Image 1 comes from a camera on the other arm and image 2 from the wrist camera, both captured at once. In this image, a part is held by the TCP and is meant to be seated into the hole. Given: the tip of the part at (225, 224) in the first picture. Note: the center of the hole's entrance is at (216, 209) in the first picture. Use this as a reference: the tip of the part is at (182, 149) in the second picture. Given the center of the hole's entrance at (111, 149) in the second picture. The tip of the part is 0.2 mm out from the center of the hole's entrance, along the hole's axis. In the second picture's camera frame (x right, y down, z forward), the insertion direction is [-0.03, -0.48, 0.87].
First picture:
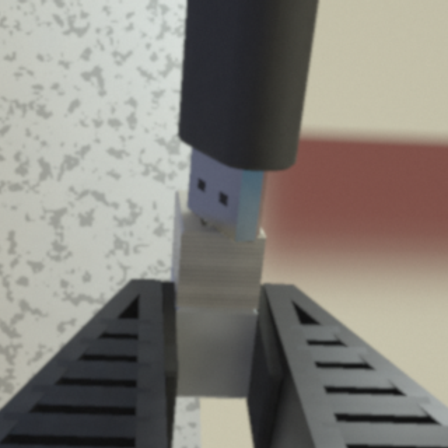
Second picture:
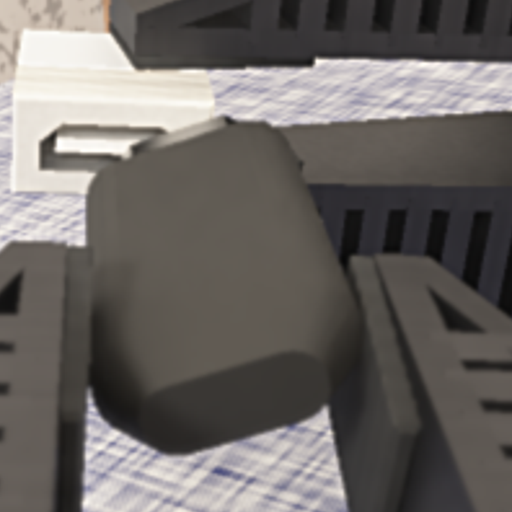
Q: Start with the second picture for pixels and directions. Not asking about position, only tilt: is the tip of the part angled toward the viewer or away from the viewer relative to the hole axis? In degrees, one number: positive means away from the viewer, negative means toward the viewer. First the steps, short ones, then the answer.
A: If it were straight, the part would be seen about 21° from end-on
It's seen about 20° from end-on
Its rear end leans 21 - 20 = 1° toward the viewer, so its tip points away from the viewer
=> 1
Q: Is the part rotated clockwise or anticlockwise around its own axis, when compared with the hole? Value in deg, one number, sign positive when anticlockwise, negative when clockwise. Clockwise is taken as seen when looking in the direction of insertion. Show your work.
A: Across its tip, its midline runs from (116, 170) to (249, 127)
Matched to the hole, that would run from (113, 146) to (251, 151)
So it's rolled about 21° anticlockwise
=> 21
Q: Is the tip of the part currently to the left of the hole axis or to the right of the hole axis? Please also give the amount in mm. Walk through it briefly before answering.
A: Tip at (182, 149), hole at (111, 149)
Gap along the axis ≈ 0.2 mm
Pushed straight in, it lands at (182, 148)
Its miss has a component of 70.4 px to the right
Scale that way ≈ 9.95 px/mm
Offset = 70.4 / 9.95 = 7.1 mm
=> Right, 7.1 mm
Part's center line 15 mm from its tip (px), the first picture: (237, 100)
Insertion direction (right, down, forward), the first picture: [-0.04, 0.90, 0.44]
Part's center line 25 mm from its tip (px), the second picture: (203, 251)
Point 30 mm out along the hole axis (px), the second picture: (116, 281)
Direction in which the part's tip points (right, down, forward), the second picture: [-0.04, -0.47, 0.88]
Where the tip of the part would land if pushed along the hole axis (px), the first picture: (225, 226)
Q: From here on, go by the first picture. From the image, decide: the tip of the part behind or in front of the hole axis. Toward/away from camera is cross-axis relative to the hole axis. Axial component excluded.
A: In front
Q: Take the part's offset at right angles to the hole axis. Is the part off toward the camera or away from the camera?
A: toward the camera
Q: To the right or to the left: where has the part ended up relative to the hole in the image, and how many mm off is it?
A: To the right, 1.2 mm
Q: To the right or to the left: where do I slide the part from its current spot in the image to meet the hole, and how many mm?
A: To the left, 1.2 mm
